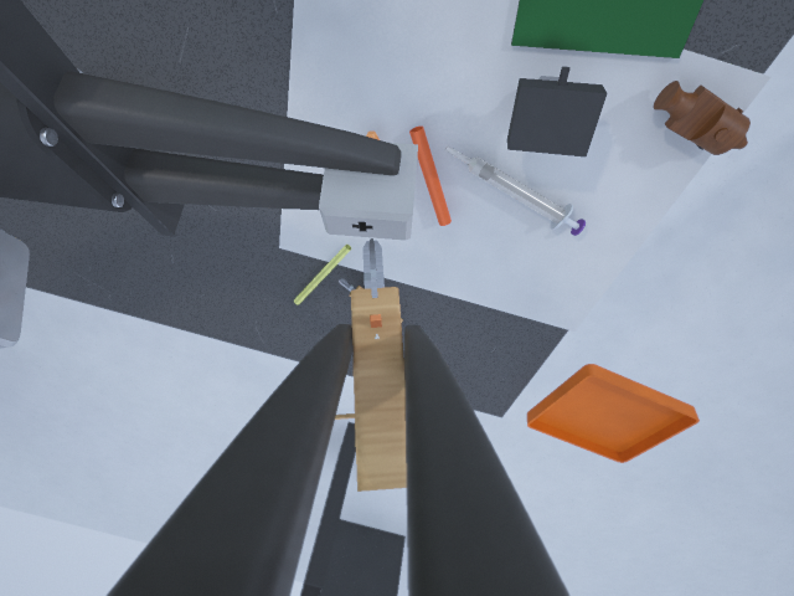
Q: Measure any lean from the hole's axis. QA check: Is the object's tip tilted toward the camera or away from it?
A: The tip is tilted 4° away from the camera.

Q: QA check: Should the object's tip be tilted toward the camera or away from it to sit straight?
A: The tip should be tilted 4° toward the camera.

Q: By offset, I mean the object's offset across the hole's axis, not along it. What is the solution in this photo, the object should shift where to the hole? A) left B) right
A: A

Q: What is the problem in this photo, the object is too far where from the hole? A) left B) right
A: B

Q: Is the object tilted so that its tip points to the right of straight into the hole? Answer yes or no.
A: no

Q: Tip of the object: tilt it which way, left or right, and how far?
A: 8° to the right

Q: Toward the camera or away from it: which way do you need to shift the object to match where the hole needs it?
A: Away
